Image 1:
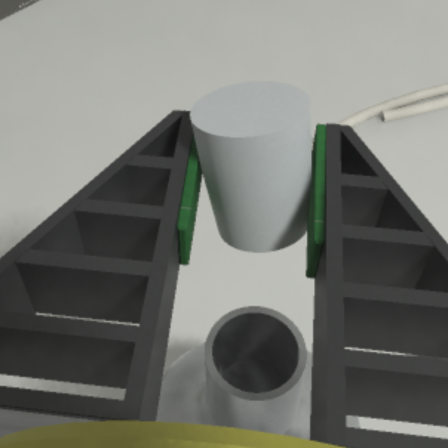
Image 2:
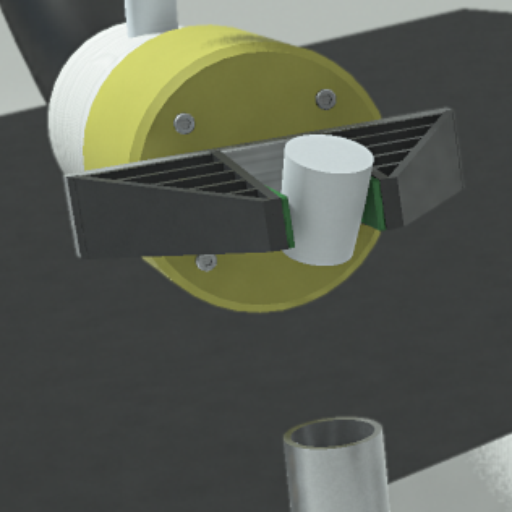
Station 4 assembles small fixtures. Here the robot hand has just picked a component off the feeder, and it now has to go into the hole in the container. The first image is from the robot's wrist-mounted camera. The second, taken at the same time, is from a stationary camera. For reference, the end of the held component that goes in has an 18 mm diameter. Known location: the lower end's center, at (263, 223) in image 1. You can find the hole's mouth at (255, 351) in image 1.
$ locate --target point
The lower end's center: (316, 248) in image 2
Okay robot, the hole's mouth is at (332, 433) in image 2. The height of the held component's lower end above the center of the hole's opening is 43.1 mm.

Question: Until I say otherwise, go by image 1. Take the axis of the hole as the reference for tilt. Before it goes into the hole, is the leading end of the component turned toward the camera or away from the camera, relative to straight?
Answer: toward

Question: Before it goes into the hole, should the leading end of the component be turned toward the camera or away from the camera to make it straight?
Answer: away

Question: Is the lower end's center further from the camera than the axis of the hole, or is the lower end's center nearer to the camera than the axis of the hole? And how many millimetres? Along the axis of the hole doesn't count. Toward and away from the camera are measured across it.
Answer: 2.1 mm further

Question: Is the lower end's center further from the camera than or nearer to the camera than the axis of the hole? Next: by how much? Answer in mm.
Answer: 2.1 mm further

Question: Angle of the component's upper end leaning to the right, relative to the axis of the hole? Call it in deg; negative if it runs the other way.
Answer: -8

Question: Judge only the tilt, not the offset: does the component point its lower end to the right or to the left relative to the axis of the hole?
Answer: right
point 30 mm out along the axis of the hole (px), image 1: (259, 275)
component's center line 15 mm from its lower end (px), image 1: (254, 150)
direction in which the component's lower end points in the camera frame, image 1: [0.13, 0.86, 0.49]
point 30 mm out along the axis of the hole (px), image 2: (319, 304)
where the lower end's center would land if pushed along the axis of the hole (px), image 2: (335, 435)
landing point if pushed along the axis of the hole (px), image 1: (256, 342)
